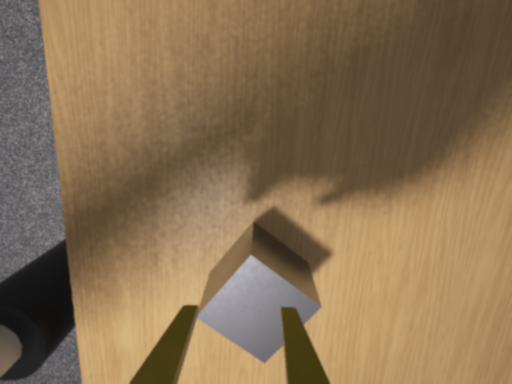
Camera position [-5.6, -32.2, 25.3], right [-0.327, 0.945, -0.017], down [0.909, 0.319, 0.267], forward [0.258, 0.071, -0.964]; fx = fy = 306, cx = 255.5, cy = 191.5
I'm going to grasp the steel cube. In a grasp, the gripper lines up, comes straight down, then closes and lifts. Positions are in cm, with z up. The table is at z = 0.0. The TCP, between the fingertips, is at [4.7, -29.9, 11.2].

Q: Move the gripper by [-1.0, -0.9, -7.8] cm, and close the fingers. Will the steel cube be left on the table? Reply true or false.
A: true

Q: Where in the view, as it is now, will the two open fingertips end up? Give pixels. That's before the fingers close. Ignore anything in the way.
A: [210, 230] and [267, 231]
